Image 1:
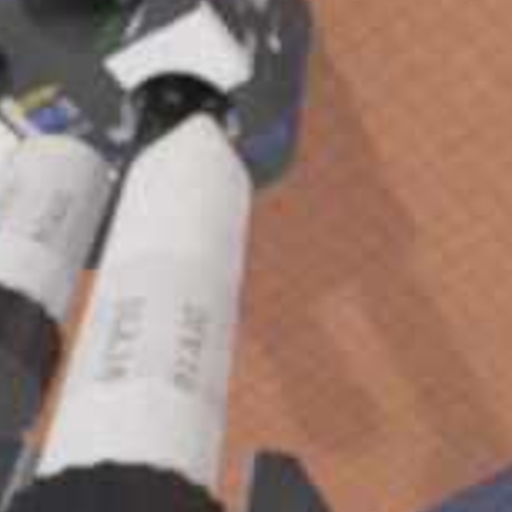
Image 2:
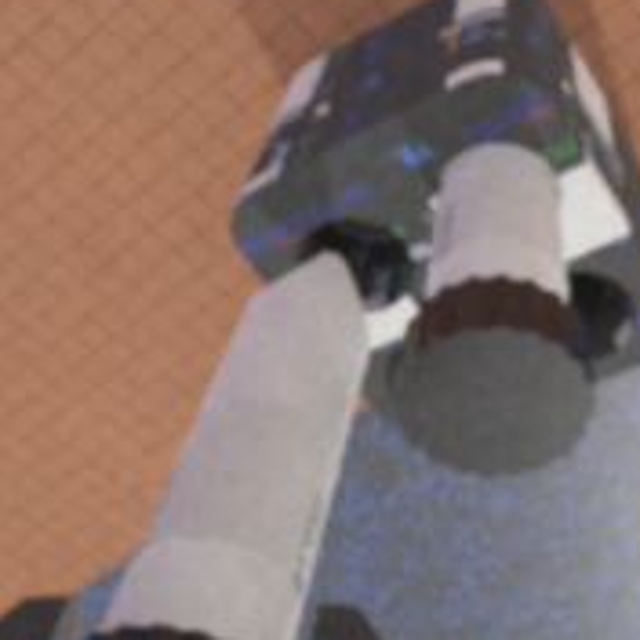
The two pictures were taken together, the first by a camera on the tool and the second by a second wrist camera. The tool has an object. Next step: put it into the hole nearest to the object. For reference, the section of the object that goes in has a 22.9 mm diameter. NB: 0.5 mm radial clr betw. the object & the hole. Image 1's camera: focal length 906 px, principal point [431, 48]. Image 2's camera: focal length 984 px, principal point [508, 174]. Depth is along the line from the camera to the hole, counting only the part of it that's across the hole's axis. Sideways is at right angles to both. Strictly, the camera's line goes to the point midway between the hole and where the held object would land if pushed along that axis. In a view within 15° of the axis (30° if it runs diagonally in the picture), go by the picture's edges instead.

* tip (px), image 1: [202, 127]
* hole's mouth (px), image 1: [180, 117]
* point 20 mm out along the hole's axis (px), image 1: [161, 176]
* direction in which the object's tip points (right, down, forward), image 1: [-0.10, -0.50, 0.86]
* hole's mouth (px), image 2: [355, 267]
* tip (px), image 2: [330, 265]
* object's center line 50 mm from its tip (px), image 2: [264, 453]
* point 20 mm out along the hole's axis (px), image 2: [340, 331]
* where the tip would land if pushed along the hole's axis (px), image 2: [331, 261]
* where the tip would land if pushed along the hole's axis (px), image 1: [203, 123]
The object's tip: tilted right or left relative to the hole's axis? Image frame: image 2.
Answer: right
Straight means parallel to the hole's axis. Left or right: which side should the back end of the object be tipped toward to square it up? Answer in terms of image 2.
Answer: Right
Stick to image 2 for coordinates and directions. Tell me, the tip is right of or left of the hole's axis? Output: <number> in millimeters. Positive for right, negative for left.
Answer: -4.9
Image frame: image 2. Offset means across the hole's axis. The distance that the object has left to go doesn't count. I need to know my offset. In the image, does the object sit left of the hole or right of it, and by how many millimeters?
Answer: Left of it, 4.9 mm
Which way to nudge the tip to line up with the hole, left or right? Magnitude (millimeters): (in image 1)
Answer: left, 4.9 mm
